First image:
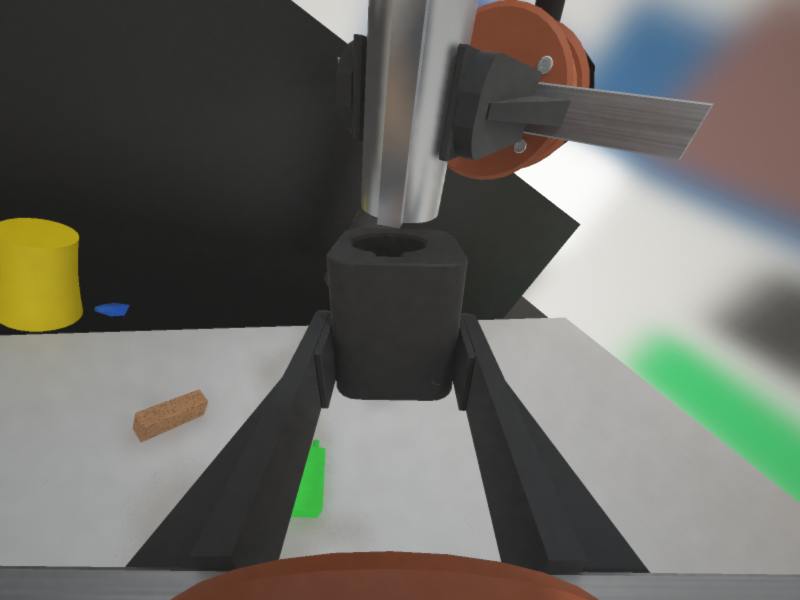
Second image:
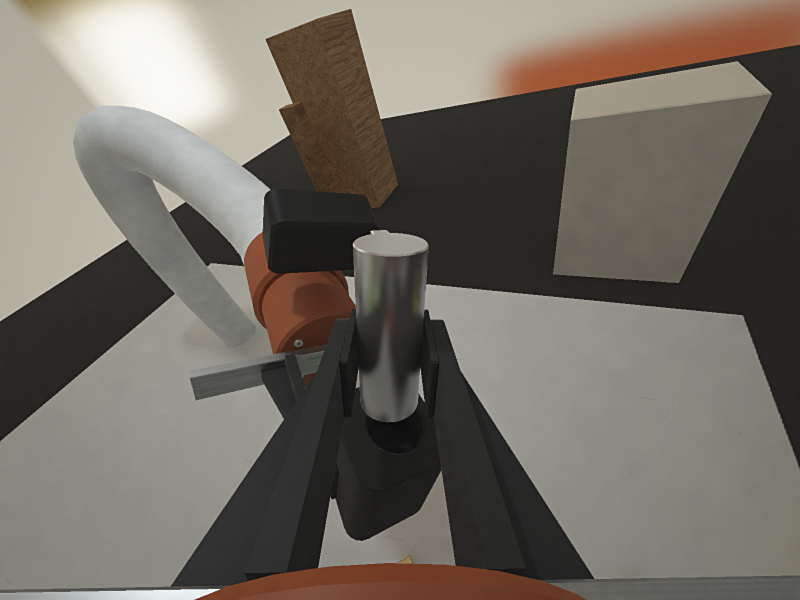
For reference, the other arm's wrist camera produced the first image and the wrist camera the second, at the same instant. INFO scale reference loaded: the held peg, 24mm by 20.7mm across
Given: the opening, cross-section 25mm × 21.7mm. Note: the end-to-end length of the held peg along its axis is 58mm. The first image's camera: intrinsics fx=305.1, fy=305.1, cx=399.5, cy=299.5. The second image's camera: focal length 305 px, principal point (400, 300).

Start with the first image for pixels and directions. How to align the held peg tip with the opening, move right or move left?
Left
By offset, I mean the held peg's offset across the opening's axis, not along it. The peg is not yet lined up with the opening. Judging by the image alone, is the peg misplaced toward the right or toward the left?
Toward the right
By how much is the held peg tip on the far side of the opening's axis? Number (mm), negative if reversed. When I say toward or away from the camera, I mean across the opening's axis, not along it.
-4.5
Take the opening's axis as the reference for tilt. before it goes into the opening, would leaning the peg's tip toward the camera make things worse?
no
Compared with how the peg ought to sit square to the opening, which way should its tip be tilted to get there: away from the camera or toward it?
Toward it
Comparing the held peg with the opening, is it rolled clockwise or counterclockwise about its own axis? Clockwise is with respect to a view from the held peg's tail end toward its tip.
Clockwise
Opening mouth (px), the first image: (389, 241)
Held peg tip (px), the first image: (399, 209)
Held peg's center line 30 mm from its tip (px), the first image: (415, 70)
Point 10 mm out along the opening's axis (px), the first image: (389, 206)
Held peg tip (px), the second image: (389, 399)
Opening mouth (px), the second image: (396, 423)
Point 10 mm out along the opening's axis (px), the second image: (401, 407)
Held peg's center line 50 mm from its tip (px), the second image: (390, 270)
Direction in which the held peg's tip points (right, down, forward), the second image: [-0.02, 0.89, 0.46]
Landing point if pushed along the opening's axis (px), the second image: (384, 416)
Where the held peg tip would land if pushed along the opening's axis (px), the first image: (398, 245)
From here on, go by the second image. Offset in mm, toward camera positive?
-1.5 mm
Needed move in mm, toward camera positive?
1.5 mm
